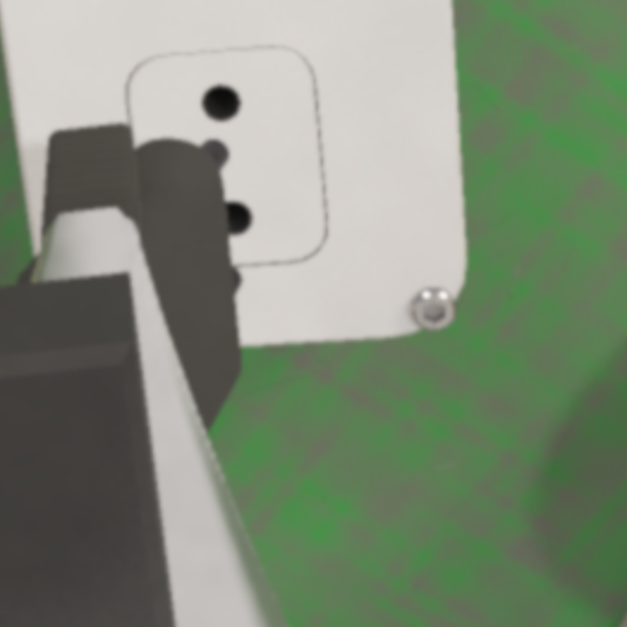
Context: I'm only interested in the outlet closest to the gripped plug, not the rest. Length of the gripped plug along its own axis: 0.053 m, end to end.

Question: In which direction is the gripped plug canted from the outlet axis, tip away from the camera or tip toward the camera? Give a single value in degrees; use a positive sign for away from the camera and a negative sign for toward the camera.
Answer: -2

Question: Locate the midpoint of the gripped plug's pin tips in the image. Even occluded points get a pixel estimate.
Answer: (222, 215)

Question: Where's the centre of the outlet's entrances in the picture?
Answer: (227, 161)

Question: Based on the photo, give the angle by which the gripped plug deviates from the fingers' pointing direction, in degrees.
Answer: 21°

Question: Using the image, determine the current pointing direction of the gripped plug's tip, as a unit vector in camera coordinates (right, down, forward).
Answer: [0.36, -0.30, 0.88]

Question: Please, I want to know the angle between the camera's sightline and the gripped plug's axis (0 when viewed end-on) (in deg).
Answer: 30°

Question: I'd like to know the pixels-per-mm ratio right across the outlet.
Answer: 6.6

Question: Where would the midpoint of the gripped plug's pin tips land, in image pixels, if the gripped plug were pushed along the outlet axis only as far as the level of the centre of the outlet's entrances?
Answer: (225, 161)

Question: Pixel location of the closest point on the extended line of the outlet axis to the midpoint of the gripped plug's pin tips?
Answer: (224, 214)

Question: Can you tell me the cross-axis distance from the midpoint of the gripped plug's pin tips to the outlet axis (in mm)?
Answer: 0.3 mm
